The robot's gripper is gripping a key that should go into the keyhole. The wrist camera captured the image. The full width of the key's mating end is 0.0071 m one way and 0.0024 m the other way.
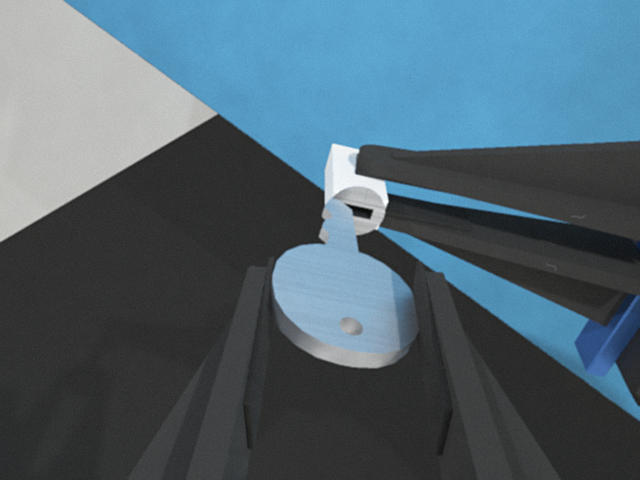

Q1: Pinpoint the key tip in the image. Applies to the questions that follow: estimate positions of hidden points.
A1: [333, 203]
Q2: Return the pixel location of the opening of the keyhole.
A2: [356, 211]
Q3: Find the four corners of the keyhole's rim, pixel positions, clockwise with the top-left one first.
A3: [341, 202], [374, 209], [370, 219], [338, 212]
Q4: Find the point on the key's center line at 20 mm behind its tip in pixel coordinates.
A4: [339, 259]
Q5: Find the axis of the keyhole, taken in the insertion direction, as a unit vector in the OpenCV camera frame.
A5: [0.01, -0.58, 0.82]
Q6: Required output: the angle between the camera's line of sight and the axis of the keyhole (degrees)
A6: 32.4°
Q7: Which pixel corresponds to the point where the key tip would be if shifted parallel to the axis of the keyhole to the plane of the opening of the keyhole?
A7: [333, 199]
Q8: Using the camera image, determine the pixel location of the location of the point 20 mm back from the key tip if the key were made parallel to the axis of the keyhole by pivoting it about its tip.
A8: [335, 258]
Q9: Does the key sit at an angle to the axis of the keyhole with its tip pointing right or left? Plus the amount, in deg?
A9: Left, 2.5°
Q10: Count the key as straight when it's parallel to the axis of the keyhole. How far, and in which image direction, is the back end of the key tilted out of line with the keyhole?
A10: 2.5° to the right
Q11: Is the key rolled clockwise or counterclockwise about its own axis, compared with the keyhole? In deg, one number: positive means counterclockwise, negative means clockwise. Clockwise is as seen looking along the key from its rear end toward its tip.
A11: -3.1
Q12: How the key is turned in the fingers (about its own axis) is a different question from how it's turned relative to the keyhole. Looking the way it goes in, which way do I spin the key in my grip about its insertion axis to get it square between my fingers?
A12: Counterclockwise
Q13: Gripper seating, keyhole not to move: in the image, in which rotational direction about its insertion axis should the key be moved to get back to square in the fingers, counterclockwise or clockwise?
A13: Counterclockwise
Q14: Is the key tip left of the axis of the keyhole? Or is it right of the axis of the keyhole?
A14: Left
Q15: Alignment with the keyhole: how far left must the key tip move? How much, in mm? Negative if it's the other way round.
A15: -4.9
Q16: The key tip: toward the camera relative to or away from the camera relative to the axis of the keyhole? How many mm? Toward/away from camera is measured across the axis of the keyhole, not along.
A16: Toward, 3.5 mm
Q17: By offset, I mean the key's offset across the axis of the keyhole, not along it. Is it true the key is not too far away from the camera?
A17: Yes
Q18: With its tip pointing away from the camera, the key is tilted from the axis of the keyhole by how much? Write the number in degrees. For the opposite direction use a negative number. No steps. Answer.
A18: -0.8
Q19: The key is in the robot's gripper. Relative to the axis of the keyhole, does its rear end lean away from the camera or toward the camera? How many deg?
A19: Away, 0.8°
